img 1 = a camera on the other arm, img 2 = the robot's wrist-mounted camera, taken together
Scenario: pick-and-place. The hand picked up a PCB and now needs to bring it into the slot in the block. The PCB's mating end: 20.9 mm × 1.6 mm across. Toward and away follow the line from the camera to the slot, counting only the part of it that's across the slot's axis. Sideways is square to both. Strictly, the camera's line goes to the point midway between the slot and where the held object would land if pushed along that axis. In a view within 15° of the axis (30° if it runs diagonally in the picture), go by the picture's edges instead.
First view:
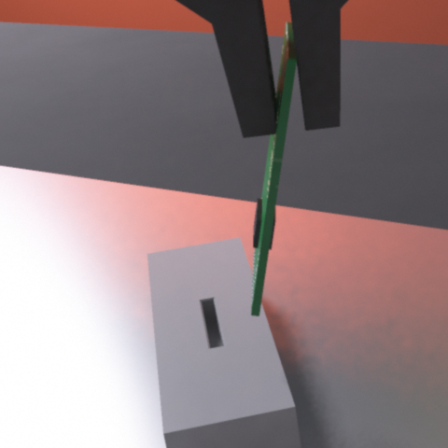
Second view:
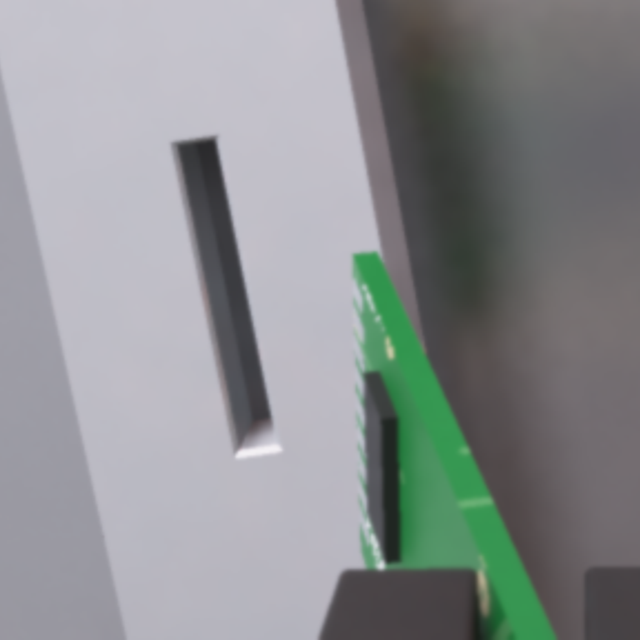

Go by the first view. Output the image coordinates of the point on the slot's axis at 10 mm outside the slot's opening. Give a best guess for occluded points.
(204, 277)
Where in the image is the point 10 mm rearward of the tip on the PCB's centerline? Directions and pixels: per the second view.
(395, 476)
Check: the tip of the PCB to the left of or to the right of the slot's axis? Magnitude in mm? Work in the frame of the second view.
Right, 11 mm
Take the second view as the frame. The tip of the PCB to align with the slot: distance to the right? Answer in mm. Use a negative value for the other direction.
-11
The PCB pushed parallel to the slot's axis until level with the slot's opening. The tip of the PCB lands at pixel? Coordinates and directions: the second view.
(380, 358)
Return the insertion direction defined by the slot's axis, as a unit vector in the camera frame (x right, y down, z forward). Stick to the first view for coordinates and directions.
[0.10, 0.91, 0.41]
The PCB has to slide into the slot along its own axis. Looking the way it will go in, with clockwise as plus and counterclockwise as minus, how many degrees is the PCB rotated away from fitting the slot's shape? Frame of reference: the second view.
+9°
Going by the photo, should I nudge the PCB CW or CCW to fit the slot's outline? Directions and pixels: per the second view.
Nudge it 9° CCW.
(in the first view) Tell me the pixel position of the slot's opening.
(211, 321)
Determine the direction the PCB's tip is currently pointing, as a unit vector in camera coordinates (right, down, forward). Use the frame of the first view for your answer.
[-0.16, 0.86, 0.48]
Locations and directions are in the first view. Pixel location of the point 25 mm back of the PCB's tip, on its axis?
(272, 173)
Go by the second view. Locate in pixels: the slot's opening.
(227, 299)
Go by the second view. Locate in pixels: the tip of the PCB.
(368, 403)
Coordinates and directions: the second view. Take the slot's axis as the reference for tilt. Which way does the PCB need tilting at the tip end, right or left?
Right
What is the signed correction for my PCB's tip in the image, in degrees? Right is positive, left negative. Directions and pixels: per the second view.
16°
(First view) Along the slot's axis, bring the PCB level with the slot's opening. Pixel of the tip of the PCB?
(261, 325)
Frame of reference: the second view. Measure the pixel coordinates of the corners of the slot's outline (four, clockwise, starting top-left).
(175, 146), (215, 140), (276, 446), (238, 452)
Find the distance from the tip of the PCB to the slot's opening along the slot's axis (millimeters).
8 mm
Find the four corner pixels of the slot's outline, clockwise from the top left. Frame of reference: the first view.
(200, 300), (213, 298), (223, 345), (210, 347)
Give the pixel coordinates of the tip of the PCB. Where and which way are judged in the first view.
(255, 287)
